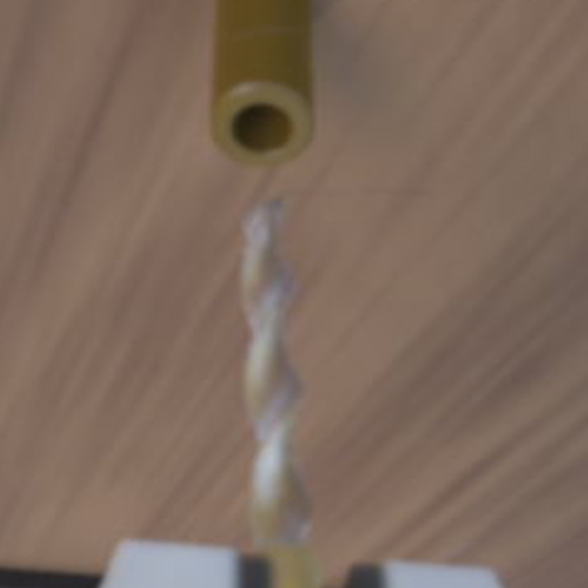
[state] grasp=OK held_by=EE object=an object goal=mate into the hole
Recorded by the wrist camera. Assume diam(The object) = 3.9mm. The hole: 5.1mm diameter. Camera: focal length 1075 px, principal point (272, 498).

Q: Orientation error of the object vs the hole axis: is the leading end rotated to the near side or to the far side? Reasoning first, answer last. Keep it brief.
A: Leading end at (263, 210)
30 mm back along its center line: (282, 536)
If it were straight, that would be at (260, 557)
The difference has a component of 19.9 px to the near side
At about 7.84 px/mm, that's 19.9 / 7.84 = 2.5 mm
Its tail end leans asin(2.5 / 30) = 5° that way, so its leading end points to the far side
Answer: Far side
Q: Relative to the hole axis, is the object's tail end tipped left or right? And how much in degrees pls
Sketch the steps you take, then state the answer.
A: Leading end at (263, 210)
30 mm back along its center line: (282, 536)
If it were straight, that would be at (260, 557)
The difference has a component of 21.8 px right
At about 16.4 px/mm, that's 21.8 / 16.4 = 1.3 mm
Its tail end leans asin(1.3 / 30) = 2° that way, so its leading end points left
Answer: Right, 2 degrees
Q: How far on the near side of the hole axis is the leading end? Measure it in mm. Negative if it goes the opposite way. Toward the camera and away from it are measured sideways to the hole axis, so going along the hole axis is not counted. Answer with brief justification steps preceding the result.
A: Leading end at (263, 210), hole at (261, 130)
Gap along the axis ≈ 10.9 mm
Pushed straight in, it lands at (264, 115)
Its miss has a component of 15.0 px to the near side
Scale that way ≈ 9.93 px/mm
Offset = 15.0 / 9.93 = 1.5 mm
Answer: 1.5
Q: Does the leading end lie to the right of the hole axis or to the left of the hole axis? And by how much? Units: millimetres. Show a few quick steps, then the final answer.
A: Leading end at (263, 210), hole at (261, 130)
Gap along the axis ≈ 10.9 mm
Pushed straight in, it lands at (264, 115)
Its miss has a component of 2.4 px right
Scale that way ≈ 12.16 px/mm
Offset = 2.4 / 12.16 = 0.2 mm
Answer: Right, 0.2 mm
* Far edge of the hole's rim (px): (261, 154)
